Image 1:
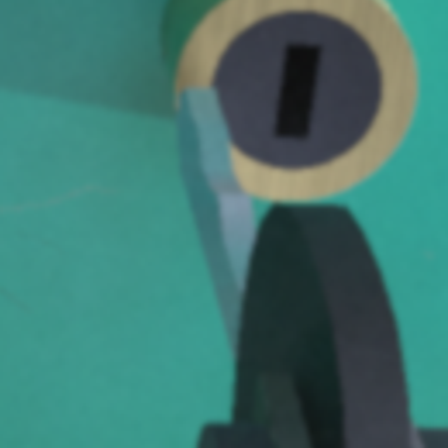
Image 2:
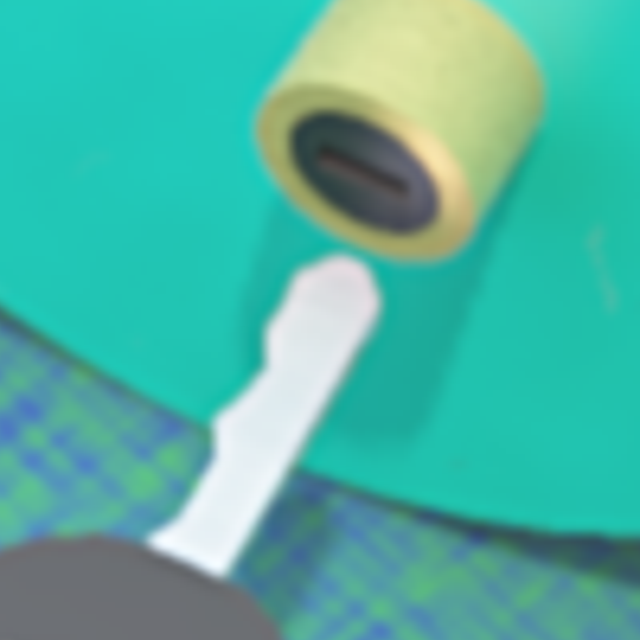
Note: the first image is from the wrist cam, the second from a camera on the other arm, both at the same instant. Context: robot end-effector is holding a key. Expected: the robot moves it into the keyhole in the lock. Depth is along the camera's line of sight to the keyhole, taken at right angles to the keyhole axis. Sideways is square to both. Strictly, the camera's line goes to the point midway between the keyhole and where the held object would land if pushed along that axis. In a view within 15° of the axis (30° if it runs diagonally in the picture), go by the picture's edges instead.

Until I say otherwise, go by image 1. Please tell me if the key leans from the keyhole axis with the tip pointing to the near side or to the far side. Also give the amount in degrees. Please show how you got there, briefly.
If it were straight, the key would be seen about 23° from end-on
It's seen about 27° from end-on
Its rear end leans 27 - 23 = 4° to the far side, so its tip points to the near side
Answer: near side, 4°

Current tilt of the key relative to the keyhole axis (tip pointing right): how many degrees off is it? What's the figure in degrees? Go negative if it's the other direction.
-1

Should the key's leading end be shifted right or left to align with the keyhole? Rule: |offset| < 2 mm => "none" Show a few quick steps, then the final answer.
Tip at (191, 108), keyhole at (297, 91)
Gap along the axis ≈ 2.9 mm
Pushed straight in, it lands at (187, 93)
Its miss has a component of 105.4 px left
Scale that way ≈ 13.51 px/mm
Offset = 105.4 / 13.51 = 7.8 mm
Answer: right
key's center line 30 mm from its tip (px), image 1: (262, 333)
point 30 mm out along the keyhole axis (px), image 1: (373, 283)
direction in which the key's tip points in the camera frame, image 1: [-0.05, -0.66, 0.75]
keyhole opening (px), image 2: (364, 173)
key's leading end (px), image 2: (351, 269)
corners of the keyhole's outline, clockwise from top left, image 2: (319, 141), (411, 181), (409, 204), (317, 164)
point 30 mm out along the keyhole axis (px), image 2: (168, 469)
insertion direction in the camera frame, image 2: [0.46, -0.73, 0.50]
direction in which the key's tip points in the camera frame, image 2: [0.42, -0.72, 0.55]
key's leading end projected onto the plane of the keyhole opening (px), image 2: (369, 243)
